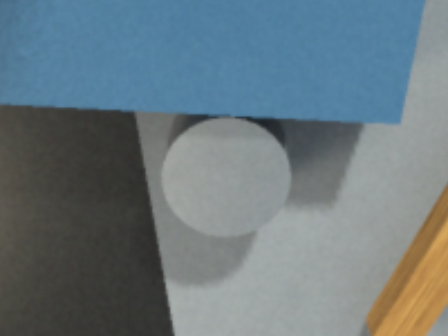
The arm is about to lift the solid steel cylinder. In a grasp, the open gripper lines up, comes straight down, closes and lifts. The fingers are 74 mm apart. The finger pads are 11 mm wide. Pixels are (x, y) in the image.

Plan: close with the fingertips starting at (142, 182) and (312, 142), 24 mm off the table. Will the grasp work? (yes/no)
yes
